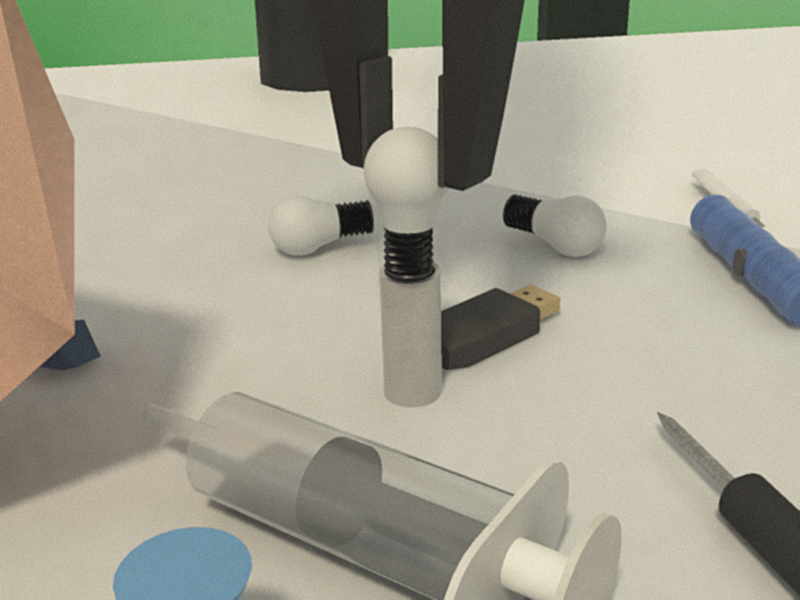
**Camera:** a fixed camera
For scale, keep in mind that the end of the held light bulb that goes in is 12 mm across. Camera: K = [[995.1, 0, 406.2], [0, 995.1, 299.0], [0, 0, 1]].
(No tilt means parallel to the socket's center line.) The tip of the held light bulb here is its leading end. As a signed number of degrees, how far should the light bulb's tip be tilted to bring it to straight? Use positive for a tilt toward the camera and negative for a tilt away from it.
-2°

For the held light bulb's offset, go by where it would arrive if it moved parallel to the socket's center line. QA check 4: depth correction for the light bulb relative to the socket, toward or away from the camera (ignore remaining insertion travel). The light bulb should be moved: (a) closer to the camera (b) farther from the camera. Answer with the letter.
b

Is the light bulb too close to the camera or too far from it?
Too close

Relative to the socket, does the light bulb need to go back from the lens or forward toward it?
Back from the lens, 4 mm.
